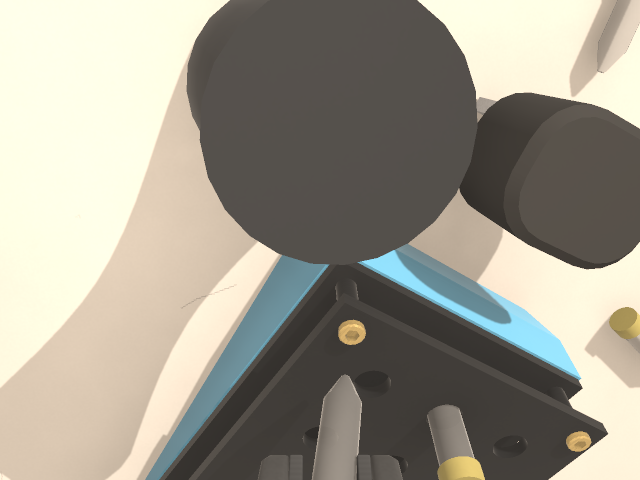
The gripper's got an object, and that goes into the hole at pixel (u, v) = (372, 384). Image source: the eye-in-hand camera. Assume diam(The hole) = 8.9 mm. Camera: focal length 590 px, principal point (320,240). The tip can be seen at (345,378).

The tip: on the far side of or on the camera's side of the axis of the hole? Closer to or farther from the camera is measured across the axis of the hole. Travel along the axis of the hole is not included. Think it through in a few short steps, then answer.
Tip at (345,378), hole at (372,384)
Gap along the axis ≈ 4.4 mm
Pushed straight in, it lands at (343,363)
Its miss has a component of 24.3 px towards the camera
Scale that way ≈ 3.15 px/mm
Offset = 24.3 / 3.15 = 7.7 mm
Answer: Camera's side

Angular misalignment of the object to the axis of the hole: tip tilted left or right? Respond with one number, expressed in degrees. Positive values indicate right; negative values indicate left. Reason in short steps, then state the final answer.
Tip at (345,378)
20 mm back along its center line: (336,454)
If it were straight, that would be at (353,455)
The difference has a component of 16.3 px left
At about 5.27 px/mm, that's 16.3 / 5.27 = 3.1 mm
Its rear end leans asin(3.1 / 20) = 9° that way, so its tip points right
Answer: 9

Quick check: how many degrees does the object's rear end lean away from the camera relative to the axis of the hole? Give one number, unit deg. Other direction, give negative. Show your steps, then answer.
If it were straight, the object would be seen about 46° from end-on
It's seen about 45° from end-on
Its rear end leans 46 - 45 = 1° towards the camera, so its tip points away from the camera
Answer: -1
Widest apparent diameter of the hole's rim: 38 px
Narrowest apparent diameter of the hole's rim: 27 px
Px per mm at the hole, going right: 4.3
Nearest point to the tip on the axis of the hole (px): (374,399)
